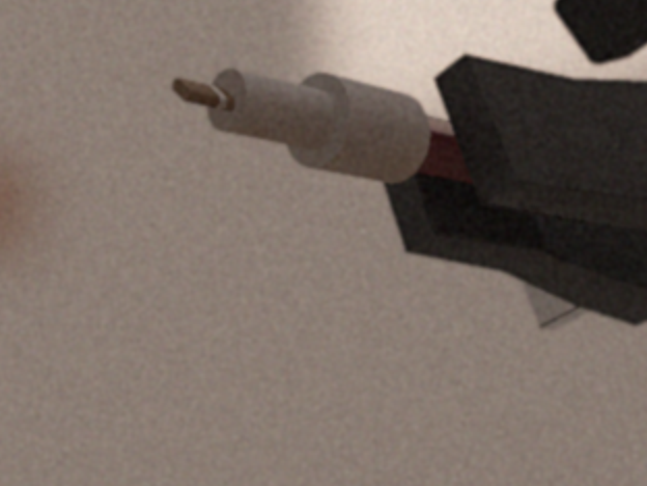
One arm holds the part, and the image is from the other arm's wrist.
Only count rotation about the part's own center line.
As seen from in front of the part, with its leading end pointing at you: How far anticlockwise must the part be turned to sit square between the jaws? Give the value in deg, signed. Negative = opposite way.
-31
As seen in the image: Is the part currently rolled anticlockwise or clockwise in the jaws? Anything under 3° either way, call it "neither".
Anticlockwise
